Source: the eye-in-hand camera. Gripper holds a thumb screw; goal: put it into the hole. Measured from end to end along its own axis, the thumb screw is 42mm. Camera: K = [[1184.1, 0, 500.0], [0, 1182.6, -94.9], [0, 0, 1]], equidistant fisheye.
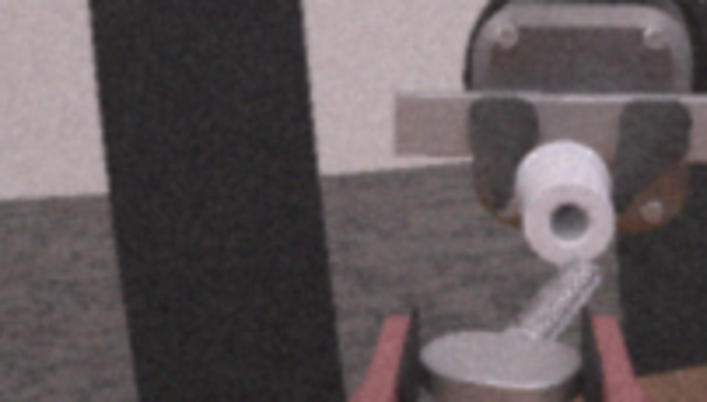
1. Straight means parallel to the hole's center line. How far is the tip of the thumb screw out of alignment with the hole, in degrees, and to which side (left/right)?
20 degrees, right
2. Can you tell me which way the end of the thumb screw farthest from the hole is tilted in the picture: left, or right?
Left
